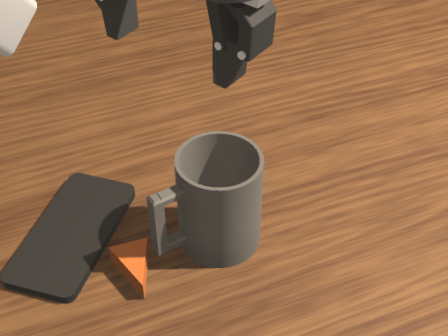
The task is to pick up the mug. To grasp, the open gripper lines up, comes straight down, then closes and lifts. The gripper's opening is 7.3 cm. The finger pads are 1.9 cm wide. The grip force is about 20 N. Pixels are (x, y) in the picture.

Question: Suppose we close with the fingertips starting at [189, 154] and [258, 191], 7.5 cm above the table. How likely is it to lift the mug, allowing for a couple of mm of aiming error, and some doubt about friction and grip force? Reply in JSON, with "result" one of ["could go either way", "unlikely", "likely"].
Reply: {"result": "could go either way"}
